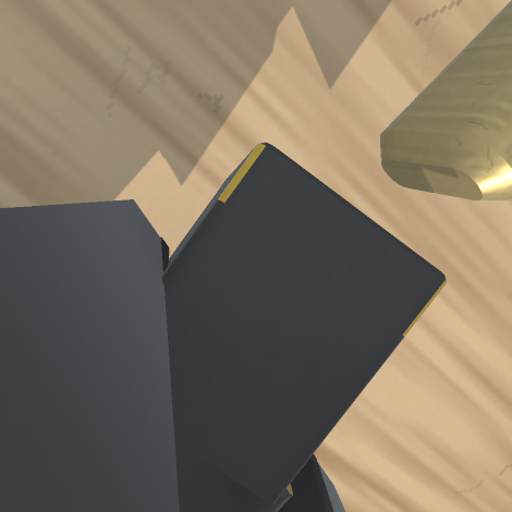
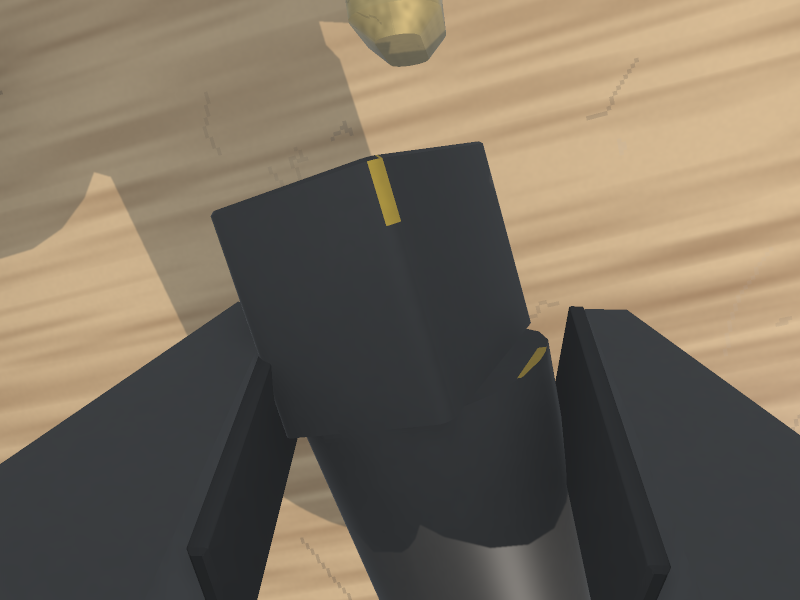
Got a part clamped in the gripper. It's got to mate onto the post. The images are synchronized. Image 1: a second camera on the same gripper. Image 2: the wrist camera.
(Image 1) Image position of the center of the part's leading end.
[317, 218]
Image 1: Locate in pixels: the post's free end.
[427, 178]
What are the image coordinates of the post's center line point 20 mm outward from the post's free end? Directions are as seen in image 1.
[258, 350]
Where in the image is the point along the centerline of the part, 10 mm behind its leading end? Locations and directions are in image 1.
[242, 318]
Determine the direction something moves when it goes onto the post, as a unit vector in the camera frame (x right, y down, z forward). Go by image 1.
[0.70, -0.71, -0.05]
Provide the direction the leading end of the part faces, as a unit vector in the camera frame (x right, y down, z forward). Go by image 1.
[0.59, -0.80, -0.11]
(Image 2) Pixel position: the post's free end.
[404, 51]
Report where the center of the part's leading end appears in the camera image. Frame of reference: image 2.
[361, 172]
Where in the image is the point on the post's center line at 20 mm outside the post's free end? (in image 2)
[434, 287]
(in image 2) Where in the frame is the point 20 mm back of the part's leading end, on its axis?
[426, 385]
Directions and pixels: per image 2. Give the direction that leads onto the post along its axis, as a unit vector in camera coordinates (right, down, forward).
[-0.13, -0.97, -0.18]
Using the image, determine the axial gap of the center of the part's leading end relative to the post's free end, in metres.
0.009 m
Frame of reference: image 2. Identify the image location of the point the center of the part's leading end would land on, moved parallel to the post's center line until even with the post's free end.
[345, 61]
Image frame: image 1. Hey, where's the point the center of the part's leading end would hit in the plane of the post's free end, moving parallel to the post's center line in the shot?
[398, 134]
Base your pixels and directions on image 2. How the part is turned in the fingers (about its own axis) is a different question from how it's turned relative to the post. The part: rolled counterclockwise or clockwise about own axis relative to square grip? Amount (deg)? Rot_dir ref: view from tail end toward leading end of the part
counterclockwise, 23°
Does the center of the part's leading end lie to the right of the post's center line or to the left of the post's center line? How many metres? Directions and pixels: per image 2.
left, 0.005 m
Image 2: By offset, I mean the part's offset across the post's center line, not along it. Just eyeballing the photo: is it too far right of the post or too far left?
It's too far left.
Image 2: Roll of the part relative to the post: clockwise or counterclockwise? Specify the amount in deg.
counterclockwise, 19°
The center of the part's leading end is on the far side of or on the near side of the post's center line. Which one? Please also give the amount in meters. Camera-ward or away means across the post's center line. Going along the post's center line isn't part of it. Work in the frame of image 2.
0.000 m
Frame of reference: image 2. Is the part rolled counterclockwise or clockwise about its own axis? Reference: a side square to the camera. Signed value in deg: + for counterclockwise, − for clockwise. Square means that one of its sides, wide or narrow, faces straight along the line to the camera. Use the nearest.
29
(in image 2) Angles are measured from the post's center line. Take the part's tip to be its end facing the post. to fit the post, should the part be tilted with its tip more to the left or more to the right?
right
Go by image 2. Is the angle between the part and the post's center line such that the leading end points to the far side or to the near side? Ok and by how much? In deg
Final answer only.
far side, 1°
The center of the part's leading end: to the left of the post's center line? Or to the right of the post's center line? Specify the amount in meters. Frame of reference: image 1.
left, 0.004 m
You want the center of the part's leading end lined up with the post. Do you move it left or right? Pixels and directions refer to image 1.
right
